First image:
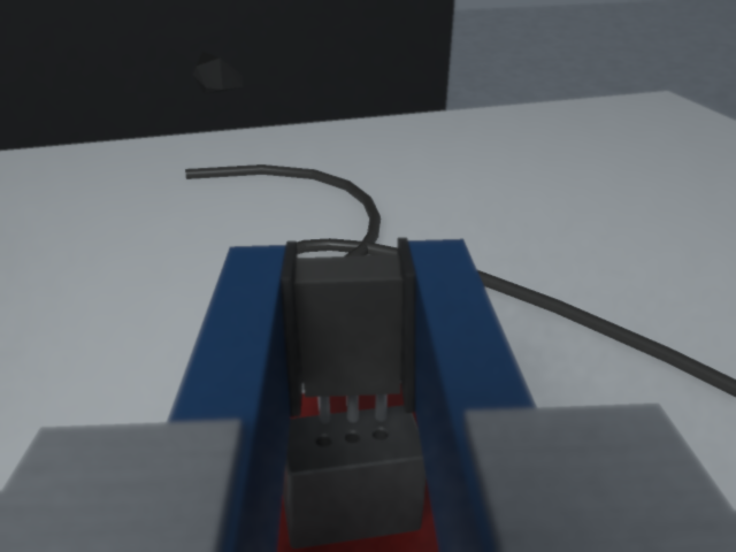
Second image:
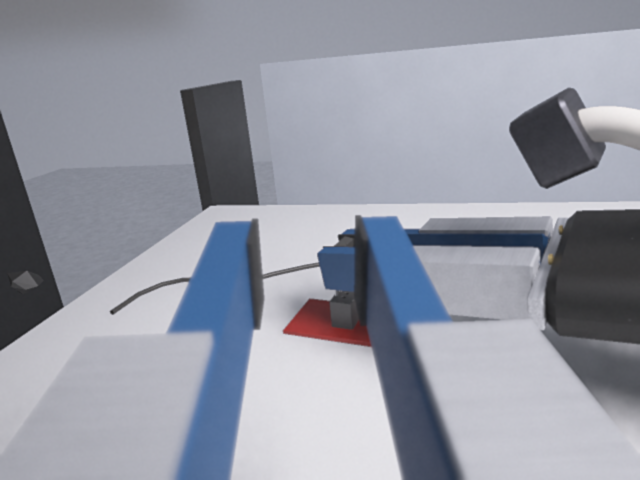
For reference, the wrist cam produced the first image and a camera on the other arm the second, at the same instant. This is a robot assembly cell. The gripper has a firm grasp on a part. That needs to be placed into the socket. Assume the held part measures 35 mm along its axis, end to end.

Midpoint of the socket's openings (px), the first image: (352, 436)
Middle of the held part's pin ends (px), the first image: (353, 418)
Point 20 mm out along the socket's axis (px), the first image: (354, 344)
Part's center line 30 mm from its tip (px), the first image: (348, 292)
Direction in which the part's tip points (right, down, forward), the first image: [0.01, 0.77, 0.64]
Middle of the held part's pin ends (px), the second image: (340, 291)
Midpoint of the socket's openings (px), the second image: (346, 293)
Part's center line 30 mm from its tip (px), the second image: (342, 249)
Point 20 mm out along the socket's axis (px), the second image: (344, 264)
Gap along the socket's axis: 0.5 mm
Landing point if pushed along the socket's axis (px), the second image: (340, 291)
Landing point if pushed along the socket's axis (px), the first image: (353, 420)

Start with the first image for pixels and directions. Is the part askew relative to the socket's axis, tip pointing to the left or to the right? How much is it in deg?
Right, 2 degrees

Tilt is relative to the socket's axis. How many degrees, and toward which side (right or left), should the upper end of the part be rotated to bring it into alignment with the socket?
2° to the right

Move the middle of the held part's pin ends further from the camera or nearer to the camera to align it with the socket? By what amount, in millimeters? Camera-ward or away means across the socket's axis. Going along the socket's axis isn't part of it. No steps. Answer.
Nearer, 4.3 mm

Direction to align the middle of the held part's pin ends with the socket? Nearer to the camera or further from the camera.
Nearer

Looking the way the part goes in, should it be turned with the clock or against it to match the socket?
Against it

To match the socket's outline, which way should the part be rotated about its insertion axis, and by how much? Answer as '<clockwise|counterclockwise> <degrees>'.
counterclockwise 9

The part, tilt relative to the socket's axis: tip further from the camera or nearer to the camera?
Further

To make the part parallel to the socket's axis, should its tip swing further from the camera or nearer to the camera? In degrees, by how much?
Nearer, 9 degrees

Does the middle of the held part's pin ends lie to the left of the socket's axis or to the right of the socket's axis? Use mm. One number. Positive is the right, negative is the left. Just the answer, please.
+0.1

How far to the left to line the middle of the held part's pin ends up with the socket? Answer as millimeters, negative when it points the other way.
+0.1

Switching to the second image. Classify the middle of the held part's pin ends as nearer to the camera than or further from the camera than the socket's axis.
Further
